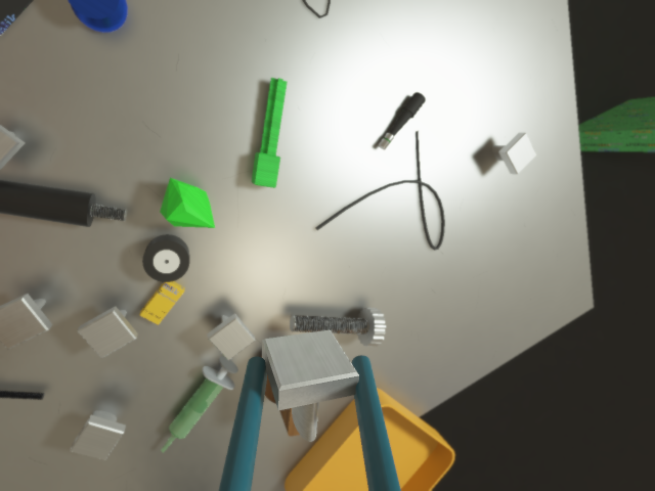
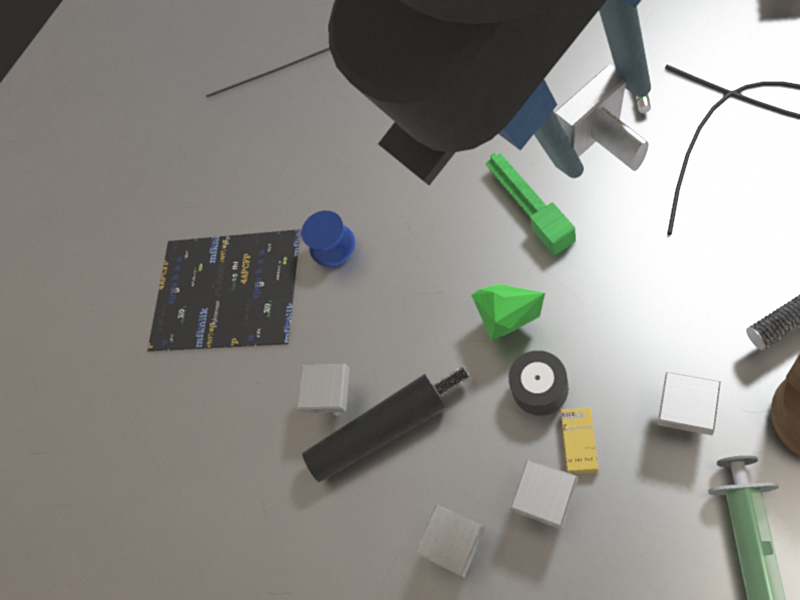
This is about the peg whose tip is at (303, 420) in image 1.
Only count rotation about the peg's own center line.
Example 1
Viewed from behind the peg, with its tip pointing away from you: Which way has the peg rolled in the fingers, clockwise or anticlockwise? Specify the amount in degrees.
Anticlockwise, 17 degrees
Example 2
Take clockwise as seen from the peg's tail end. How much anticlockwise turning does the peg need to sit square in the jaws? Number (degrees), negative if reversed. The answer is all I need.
-17
